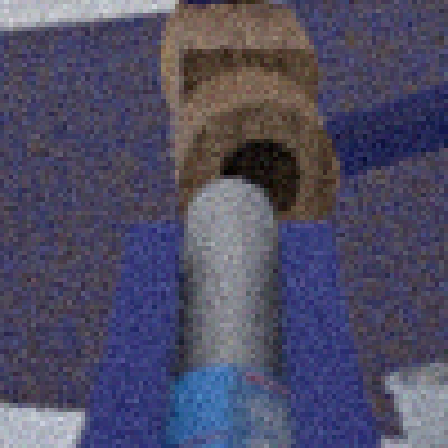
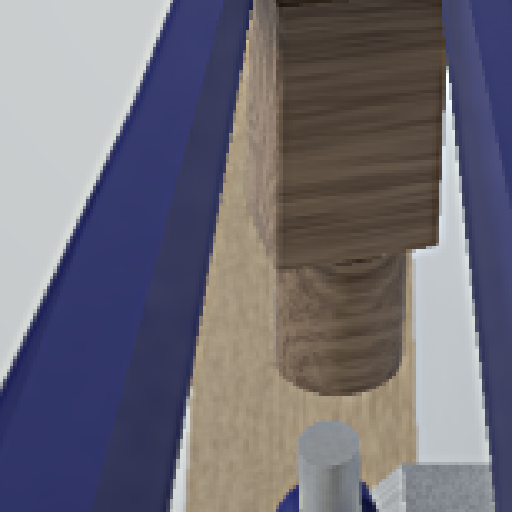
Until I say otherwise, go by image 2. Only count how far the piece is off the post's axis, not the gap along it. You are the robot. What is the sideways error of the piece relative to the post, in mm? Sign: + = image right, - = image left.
+1.4 mm
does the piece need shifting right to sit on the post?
no
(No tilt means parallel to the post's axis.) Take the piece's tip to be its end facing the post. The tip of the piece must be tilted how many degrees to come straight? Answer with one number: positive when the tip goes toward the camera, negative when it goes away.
-4°
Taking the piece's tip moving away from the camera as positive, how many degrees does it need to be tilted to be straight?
4°
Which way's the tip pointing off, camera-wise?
Toward the camera.
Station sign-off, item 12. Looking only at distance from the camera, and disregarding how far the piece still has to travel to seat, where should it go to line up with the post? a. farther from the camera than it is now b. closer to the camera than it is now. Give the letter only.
a
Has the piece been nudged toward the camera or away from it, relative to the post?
Toward it
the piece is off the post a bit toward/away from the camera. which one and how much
toward, 2.3 mm
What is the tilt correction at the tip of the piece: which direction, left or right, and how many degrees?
Right, 3°
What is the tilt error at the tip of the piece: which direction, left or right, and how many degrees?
Left, 3°
